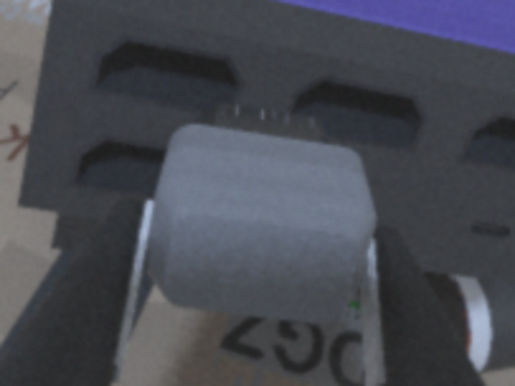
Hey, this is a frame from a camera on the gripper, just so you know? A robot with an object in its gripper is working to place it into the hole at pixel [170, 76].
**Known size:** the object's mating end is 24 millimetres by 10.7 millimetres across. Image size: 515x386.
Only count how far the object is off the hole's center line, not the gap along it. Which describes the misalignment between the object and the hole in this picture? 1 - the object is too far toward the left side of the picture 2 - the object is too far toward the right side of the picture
2
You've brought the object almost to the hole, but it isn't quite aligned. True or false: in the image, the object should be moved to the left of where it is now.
True
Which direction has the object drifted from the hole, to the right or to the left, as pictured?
It has drifted to the right.
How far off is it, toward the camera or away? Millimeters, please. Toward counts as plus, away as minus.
-2 mm
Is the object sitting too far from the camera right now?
Yes
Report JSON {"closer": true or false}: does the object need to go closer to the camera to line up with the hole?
{"closer": true}
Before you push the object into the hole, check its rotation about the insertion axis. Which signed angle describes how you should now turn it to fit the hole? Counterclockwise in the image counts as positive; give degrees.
-3°
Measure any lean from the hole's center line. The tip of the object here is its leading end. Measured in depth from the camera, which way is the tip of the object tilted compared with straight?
Away from the camera
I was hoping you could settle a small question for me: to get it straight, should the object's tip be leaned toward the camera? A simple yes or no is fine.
Yes
